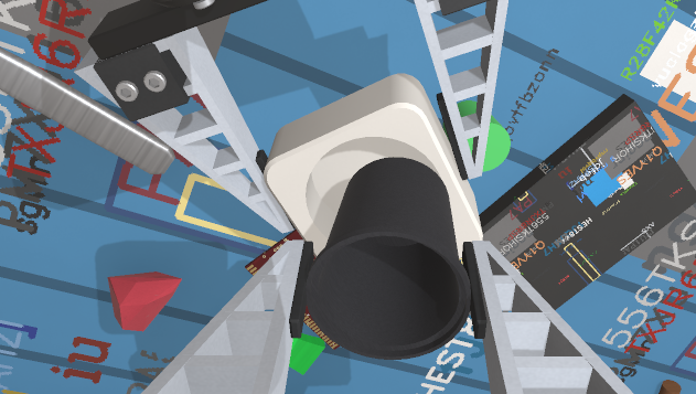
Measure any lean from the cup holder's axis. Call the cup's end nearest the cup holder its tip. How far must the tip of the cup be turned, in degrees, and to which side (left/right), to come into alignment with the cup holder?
3 degrees, left

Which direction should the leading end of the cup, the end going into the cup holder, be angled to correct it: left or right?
left

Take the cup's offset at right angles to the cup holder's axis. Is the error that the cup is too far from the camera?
No

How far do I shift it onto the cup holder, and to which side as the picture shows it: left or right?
6.0 mm to the left

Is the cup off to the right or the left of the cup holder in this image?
The right

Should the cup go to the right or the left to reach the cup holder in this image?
The left
